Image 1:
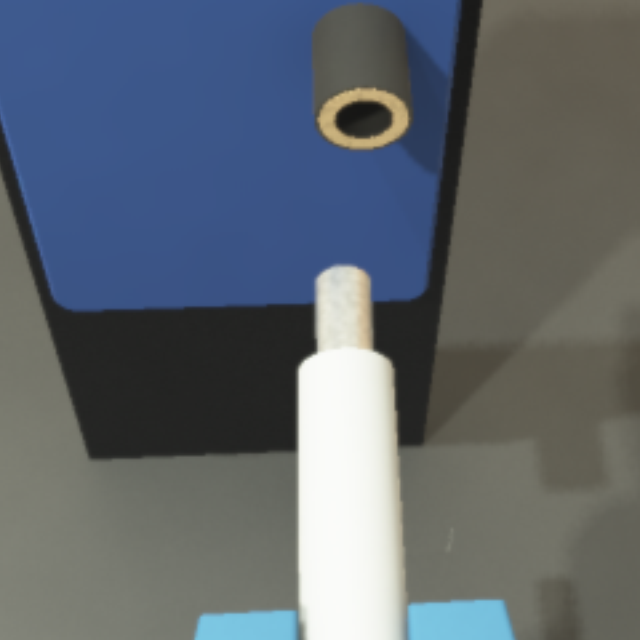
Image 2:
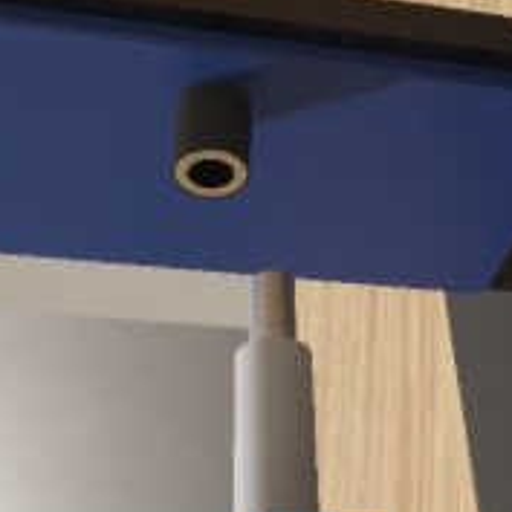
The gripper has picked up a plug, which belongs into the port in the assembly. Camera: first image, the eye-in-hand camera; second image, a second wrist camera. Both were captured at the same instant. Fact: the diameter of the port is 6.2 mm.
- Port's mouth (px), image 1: (363, 119)
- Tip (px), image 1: (342, 275)
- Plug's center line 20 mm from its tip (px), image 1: (348, 460)
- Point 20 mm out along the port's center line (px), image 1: (374, 281)
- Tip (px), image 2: (272, 277)
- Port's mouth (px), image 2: (211, 173)
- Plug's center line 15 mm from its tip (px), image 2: (274, 387)
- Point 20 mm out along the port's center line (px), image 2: (205, 305)
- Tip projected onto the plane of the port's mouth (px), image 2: (272, 192)
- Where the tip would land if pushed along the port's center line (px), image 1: (338, 171)
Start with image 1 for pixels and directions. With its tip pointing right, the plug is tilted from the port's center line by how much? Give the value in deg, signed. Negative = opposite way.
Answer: 1
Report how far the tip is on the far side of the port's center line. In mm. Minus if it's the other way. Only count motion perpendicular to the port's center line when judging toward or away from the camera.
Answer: 8.4
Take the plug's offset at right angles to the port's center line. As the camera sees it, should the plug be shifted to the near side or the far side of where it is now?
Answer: the near side
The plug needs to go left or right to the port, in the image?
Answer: Right
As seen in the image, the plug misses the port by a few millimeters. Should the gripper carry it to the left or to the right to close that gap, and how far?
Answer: To the right, 3.0 mm
